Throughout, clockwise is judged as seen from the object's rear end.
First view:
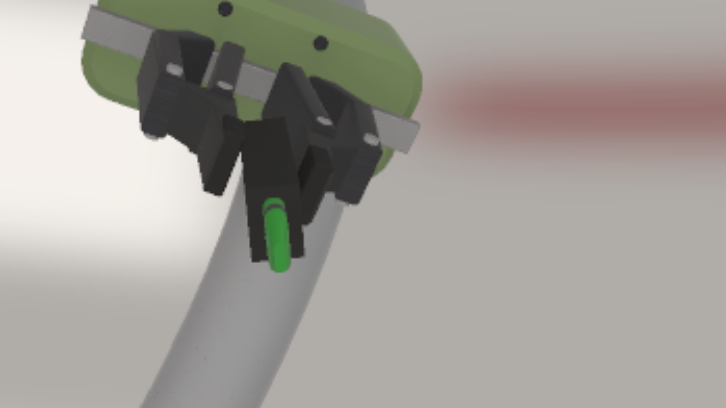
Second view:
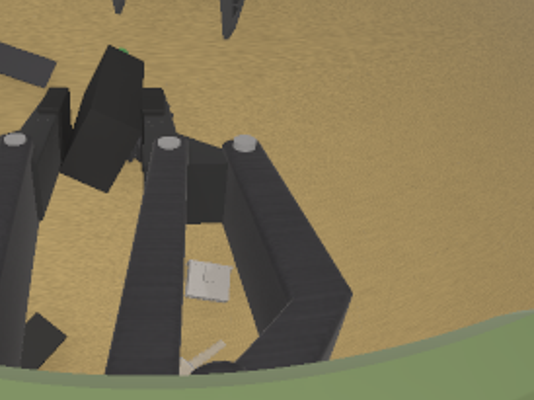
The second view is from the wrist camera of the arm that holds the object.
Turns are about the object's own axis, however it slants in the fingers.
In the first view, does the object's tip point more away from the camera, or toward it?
toward
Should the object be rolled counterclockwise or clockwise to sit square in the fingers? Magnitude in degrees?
counterclockwise, 27 degrees
